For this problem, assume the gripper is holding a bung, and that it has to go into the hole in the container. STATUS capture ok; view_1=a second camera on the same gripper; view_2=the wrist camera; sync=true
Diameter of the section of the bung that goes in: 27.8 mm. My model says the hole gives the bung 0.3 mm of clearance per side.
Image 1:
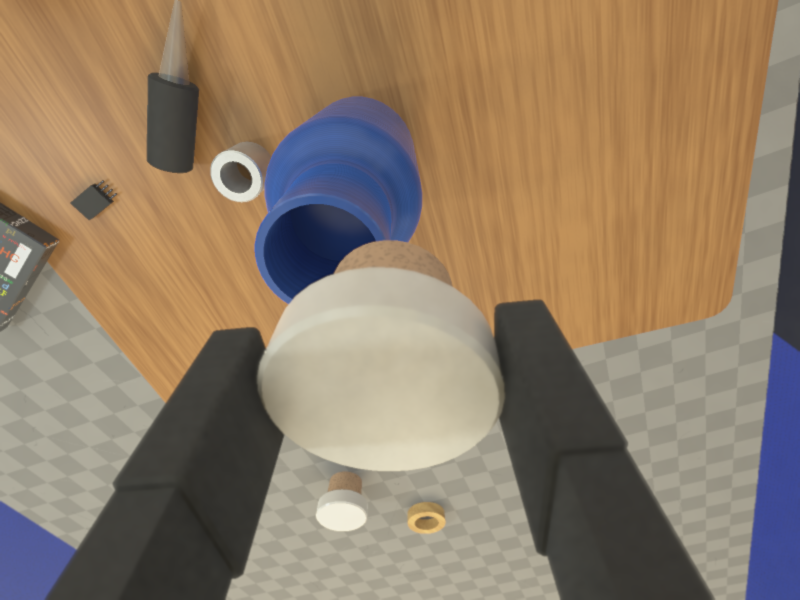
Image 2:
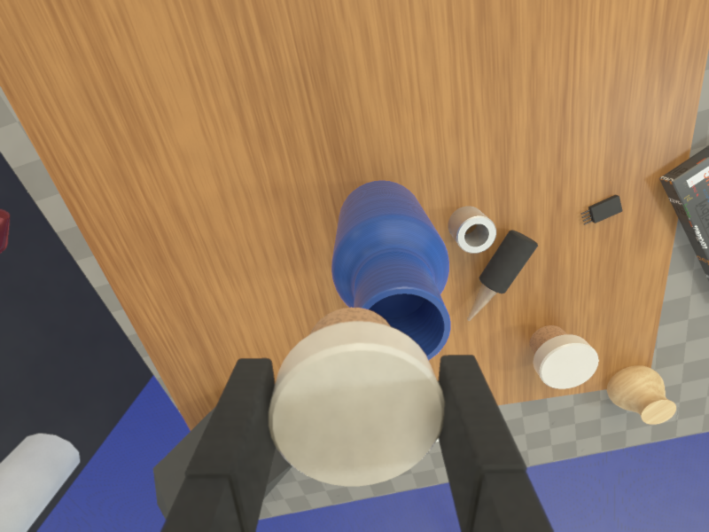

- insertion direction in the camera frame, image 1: [-0.02, -0.52, 0.86]
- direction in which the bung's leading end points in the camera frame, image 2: [-0.07, -0.33, 0.94]
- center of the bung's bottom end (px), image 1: (392, 294)

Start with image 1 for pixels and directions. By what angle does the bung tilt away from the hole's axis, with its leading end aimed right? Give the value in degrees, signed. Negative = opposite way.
+2

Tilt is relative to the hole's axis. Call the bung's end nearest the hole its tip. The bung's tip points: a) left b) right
b
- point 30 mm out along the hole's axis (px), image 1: (296, 332)

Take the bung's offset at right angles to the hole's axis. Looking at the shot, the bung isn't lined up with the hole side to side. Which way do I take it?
Left
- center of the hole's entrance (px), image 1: (322, 260)
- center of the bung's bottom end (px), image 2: (351, 347)
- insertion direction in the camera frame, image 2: [-0.01, -0.41, 0.91]
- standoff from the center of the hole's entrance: 1.3 cm
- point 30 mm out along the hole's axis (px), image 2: (415, 397)

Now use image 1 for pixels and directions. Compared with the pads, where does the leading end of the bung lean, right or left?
right
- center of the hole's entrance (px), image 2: (402, 330)

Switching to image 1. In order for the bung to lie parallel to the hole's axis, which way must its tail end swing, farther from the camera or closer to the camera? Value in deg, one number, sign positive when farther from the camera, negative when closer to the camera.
-6

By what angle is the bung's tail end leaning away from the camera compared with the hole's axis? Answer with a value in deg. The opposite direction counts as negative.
+6
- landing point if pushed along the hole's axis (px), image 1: (392, 266)
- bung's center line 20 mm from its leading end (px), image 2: (355, 391)
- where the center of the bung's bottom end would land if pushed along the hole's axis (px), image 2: (352, 322)
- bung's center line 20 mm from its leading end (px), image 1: (385, 359)

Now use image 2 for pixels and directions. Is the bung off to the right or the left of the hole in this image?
The left

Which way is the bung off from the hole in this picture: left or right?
left
